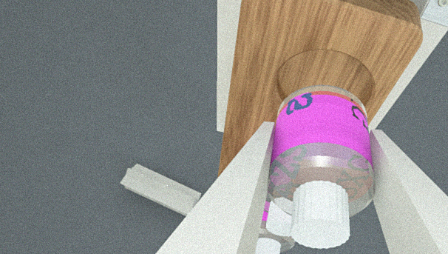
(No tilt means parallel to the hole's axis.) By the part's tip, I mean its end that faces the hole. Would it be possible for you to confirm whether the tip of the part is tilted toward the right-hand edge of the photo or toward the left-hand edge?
It is tilted toward the left-hand edge.
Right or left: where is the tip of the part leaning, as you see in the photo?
left
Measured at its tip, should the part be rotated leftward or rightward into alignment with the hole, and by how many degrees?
Rightward, 3.4°
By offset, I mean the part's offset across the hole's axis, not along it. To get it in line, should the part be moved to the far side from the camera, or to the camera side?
To the far side from the camera, 6.5 mm.
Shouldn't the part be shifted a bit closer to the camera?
No
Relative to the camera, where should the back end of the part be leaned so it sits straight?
Away from the camera
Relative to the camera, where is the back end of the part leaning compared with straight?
Toward the camera
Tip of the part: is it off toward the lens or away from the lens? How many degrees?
Away from the lens, 5.6°
